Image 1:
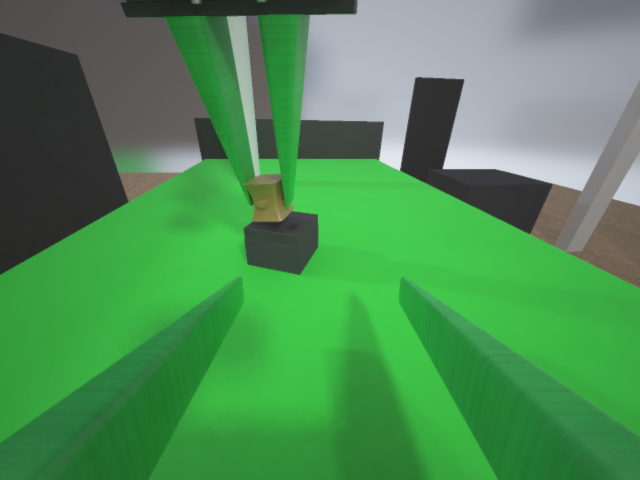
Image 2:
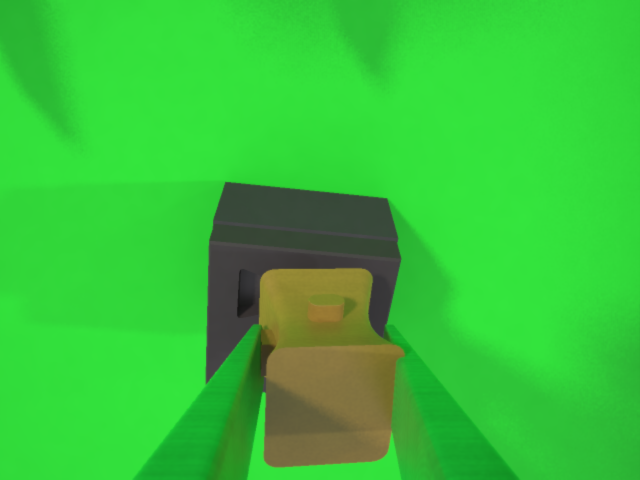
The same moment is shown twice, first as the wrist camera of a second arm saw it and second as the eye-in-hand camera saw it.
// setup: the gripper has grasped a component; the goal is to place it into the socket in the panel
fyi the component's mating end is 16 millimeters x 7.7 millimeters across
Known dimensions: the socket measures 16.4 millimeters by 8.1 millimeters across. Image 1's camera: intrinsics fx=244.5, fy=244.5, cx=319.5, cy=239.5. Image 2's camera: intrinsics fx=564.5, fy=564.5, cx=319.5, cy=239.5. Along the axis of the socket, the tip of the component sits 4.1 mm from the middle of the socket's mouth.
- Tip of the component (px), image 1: (275, 219)
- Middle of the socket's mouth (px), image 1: (292, 226)
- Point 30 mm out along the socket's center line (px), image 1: (291, 192)
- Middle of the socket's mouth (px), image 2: (252, 295)
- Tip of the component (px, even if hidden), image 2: (311, 312)
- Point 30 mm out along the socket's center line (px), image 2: (241, 371)
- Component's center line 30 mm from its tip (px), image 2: (327, 389)
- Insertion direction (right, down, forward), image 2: [-0.02, -0.49, 0.87]
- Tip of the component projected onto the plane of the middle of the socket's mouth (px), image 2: (311, 303)
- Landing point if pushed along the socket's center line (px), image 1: (275, 223)
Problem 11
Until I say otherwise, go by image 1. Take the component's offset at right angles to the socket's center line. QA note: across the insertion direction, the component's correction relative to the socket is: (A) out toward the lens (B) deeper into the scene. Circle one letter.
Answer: A
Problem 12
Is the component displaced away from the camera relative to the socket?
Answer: Yes
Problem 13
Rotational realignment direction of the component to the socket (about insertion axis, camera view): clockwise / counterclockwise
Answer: clockwise
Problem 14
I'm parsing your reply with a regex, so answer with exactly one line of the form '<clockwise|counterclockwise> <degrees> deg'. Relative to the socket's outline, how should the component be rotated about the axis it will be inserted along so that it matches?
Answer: clockwise 3 deg
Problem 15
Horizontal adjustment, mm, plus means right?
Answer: 14 mm
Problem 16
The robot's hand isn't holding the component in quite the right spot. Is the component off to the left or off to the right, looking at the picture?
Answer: It's off to the left.
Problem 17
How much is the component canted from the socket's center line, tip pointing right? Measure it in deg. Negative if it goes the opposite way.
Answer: 7
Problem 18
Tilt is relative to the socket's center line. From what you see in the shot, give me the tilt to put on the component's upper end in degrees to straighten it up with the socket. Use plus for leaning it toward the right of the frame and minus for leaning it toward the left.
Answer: 7°
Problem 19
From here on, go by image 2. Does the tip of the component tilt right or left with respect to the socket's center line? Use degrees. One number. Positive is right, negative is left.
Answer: -7
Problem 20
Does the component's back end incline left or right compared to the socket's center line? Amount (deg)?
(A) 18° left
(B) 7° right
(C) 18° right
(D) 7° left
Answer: B
